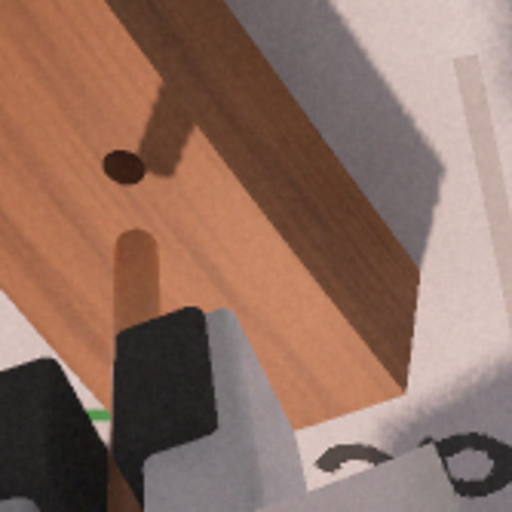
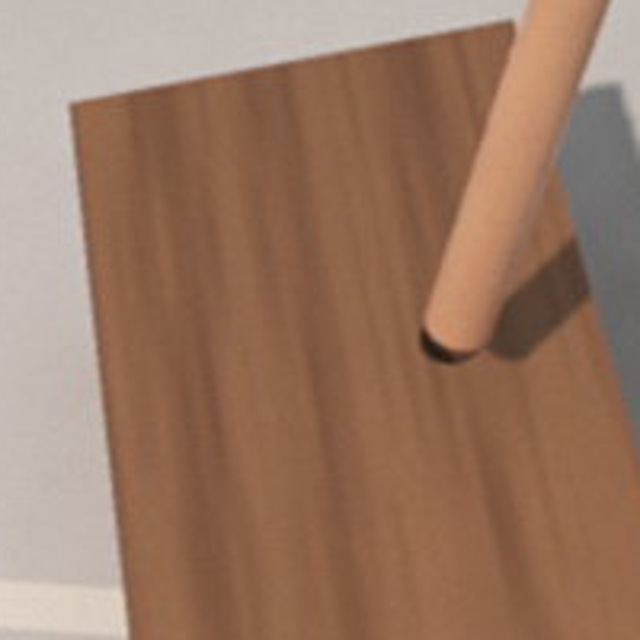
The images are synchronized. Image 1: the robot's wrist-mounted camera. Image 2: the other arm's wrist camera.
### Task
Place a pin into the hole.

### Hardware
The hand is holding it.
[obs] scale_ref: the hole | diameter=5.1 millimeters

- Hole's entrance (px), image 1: (123, 167)
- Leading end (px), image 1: (136, 247)
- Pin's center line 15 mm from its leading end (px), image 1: (136, 310)
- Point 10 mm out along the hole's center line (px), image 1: (99, 218)
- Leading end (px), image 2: (457, 328)
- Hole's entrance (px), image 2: (452, 338)
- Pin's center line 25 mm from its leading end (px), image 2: (552, 49)
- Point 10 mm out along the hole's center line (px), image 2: (439, 248)
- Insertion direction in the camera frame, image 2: [0.08, 0.57, 0.82]
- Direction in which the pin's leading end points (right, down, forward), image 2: [-0.25, 0.64, 0.73]
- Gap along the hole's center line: 0.81 cm
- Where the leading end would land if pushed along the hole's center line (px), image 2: (467, 399)
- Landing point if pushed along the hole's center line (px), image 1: (153, 205)
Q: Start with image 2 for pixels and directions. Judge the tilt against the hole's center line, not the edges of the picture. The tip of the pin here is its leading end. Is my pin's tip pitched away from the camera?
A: No.
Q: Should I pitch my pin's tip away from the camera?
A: Yes.
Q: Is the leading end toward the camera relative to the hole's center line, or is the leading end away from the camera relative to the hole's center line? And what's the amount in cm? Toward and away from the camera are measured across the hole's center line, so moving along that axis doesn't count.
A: Toward, 0.61 cm
